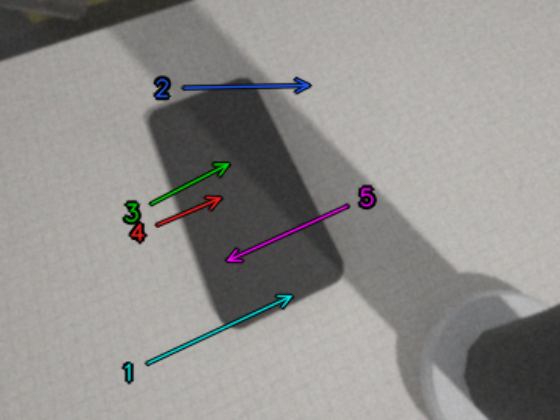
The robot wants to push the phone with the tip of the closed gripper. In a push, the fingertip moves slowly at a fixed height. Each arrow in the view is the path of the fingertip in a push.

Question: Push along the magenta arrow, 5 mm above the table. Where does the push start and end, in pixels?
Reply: From (347, 206) to (228, 260)

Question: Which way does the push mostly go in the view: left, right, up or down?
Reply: left

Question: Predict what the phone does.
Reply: It slides, and turns clockwise by about 35° (seen from above).
